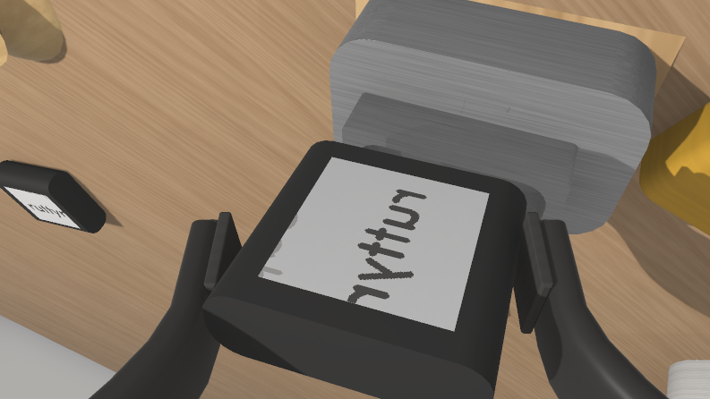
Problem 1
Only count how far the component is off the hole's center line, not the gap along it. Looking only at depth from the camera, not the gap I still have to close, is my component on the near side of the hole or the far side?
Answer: It's on the near side.

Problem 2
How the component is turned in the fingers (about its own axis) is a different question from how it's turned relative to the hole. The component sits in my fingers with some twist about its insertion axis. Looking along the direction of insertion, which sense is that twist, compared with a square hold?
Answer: Clockwise

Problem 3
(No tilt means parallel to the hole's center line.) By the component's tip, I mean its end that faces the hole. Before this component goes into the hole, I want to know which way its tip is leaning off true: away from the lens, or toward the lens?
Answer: Away from the lens

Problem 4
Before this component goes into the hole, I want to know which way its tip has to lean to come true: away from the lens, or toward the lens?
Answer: Toward the lens

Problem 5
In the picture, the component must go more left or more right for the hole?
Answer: More right

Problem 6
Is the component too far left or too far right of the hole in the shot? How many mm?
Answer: Left, 7 mm

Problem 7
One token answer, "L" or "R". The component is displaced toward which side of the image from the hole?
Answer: L
